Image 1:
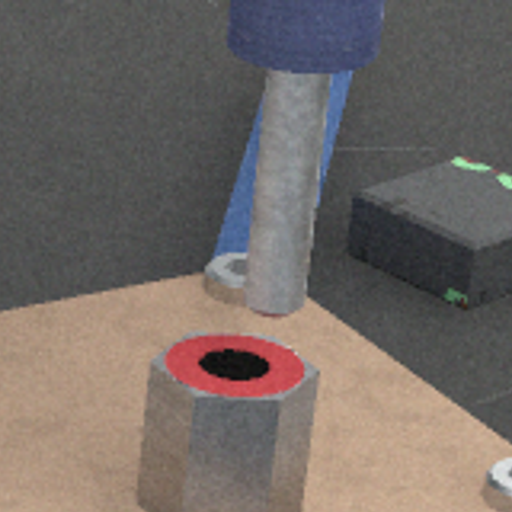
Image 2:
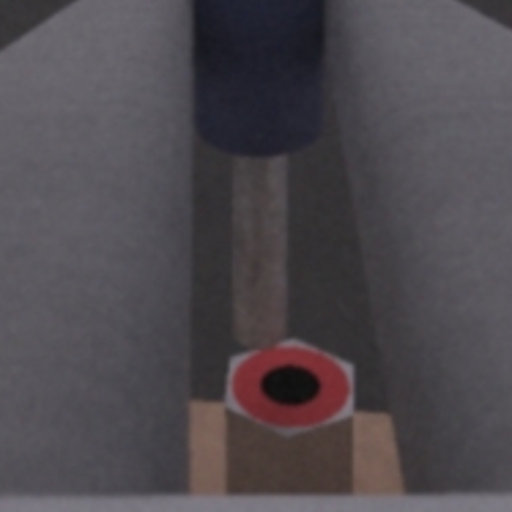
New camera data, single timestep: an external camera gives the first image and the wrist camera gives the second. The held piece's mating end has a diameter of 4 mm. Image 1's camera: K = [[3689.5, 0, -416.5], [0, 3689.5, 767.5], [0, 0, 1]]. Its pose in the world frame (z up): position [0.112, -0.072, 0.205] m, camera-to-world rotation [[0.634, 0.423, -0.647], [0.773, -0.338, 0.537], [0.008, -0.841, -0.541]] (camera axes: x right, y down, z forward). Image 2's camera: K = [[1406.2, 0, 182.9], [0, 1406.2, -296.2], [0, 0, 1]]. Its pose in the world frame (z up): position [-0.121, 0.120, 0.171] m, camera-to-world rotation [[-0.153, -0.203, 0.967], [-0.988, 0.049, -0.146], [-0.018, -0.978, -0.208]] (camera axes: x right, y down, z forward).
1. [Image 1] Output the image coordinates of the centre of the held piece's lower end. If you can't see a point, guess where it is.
(272, 308)

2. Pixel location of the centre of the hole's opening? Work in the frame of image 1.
(234, 365)

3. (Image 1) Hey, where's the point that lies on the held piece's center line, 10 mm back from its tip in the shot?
(288, 165)

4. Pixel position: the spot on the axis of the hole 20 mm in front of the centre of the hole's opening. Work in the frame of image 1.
(267, 77)

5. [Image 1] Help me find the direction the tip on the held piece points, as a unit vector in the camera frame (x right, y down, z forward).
[0.00, 0.84, 0.54]

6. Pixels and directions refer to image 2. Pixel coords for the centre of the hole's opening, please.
(290, 385)

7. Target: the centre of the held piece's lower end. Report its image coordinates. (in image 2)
(260, 338)

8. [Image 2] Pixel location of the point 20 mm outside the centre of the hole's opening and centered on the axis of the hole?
(289, 146)

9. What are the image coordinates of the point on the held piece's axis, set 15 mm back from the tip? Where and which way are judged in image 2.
(259, 160)

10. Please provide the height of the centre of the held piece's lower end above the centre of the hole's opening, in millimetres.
4

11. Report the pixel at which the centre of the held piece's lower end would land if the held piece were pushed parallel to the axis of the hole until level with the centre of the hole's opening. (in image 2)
(260, 381)

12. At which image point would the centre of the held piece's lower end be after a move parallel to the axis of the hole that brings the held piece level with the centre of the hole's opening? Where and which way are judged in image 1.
(266, 360)

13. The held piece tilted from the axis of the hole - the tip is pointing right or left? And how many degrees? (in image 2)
0.1 degrees left
